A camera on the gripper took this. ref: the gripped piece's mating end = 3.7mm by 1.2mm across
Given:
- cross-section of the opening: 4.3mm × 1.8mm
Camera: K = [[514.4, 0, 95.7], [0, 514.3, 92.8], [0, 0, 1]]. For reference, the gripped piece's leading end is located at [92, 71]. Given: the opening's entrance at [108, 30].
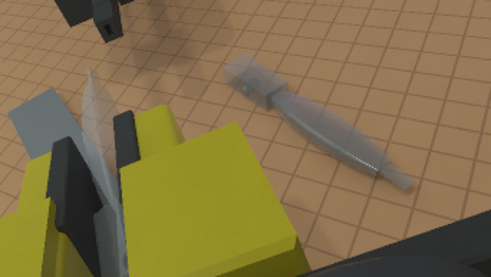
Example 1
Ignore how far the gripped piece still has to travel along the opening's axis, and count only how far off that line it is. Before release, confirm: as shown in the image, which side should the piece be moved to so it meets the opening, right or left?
Right
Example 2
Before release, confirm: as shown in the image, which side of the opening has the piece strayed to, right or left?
Left
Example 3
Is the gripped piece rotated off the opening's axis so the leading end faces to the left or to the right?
Left
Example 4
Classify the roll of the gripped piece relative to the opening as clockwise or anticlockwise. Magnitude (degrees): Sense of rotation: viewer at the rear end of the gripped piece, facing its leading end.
Hard to tell from this view: probably between 1° clockwise and 34° anticlockwise. I'd look again from closer, or from another side.
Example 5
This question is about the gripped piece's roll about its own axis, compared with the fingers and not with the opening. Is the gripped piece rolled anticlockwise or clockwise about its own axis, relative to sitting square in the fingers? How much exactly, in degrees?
Can't tell exactly from this view: somewhere between 8° anticlockwise and 43° anticlockwise. I'd look again from closer, or from another side.
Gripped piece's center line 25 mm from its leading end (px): [104, 130]
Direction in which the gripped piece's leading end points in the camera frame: [-0.12, -0.63, 0.77]
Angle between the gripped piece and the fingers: 16°
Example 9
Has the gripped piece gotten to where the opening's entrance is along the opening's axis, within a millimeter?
No
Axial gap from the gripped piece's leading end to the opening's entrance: 20.8 mm
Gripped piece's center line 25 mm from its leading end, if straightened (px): [96, 132]
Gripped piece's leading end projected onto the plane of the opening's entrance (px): [90, 31]
